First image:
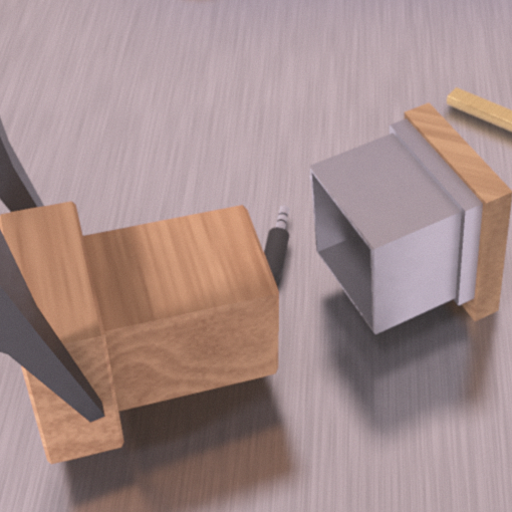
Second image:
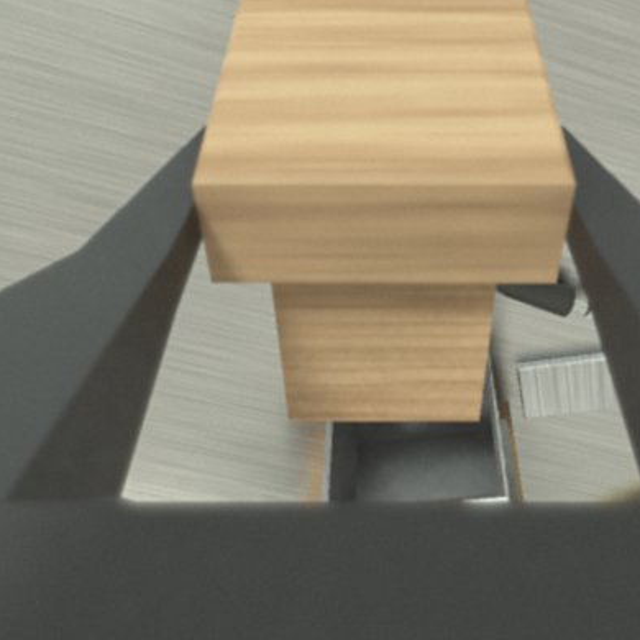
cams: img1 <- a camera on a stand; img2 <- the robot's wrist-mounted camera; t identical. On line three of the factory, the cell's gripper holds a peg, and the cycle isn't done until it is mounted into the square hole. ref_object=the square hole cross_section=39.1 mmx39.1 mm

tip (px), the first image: (262, 288)
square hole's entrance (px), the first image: (342, 250)
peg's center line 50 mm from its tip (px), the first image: (104, 322)
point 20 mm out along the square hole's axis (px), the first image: (287, 274)
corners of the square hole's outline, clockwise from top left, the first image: (311, 171), (370, 249), (372, 328), (317, 251)
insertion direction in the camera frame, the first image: [0.88, -0.37, 0.30]
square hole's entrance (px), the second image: (410, 428)
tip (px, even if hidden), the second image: (383, 346)
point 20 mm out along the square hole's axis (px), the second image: (397, 373)
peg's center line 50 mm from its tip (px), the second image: (383, 179)
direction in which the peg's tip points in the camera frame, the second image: [0.00, 0.77, 0.64]
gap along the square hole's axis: 29.5 mm
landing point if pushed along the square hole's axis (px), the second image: (404, 428)
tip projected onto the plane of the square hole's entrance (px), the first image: (344, 253)
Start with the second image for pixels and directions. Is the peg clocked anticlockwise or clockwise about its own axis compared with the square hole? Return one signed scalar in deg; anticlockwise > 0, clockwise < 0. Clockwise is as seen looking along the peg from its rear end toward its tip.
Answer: 0
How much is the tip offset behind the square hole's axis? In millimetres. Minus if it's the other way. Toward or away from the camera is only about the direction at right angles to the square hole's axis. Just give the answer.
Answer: 0.3
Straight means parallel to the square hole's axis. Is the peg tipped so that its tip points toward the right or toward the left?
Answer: Its tip points toward the left.
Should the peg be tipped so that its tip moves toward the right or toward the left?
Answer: Its tip should move toward the right.
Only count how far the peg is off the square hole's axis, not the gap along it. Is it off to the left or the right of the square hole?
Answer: left
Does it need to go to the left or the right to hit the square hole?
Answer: right
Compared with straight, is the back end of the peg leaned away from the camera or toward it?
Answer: Toward the camera
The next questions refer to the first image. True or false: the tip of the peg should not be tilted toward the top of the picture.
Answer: False
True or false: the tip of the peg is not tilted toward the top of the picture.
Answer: True
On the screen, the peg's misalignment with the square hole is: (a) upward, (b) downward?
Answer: (b) downward
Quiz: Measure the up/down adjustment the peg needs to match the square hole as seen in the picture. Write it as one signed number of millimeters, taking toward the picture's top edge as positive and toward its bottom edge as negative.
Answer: +1.2 mm
